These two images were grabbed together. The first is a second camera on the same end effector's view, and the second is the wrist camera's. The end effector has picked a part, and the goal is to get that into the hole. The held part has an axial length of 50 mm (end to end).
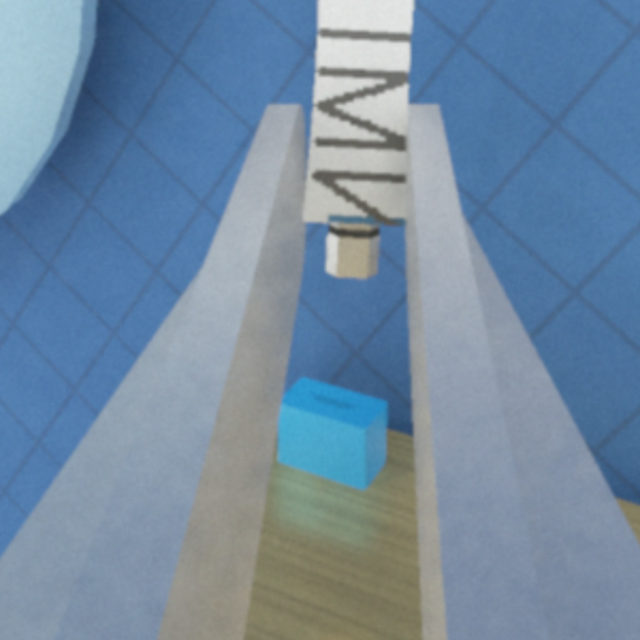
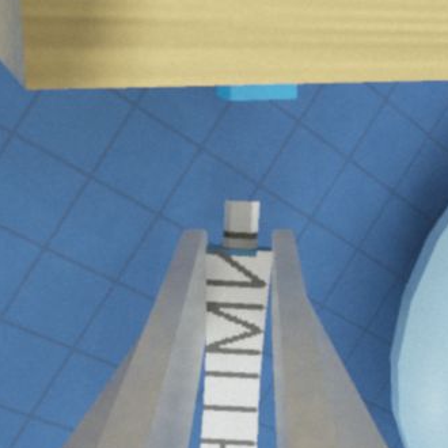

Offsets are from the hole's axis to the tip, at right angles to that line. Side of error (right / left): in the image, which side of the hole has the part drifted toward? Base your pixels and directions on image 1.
Right

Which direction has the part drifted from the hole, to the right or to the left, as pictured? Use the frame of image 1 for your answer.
It has drifted to the right.

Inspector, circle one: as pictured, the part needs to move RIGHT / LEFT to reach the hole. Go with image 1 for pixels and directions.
Left

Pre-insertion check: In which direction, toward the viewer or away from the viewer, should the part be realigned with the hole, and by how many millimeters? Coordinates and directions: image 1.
Away from the viewer, 1.5 mm

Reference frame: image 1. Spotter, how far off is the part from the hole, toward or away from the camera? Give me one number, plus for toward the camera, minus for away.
+1.5 mm

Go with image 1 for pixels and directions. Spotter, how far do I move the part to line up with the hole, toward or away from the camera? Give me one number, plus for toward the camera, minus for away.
-1.5 mm

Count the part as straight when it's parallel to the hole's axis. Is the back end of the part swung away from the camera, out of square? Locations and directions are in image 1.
No

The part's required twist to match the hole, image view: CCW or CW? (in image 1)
CW

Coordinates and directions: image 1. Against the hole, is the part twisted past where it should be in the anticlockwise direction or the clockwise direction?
anticlockwise
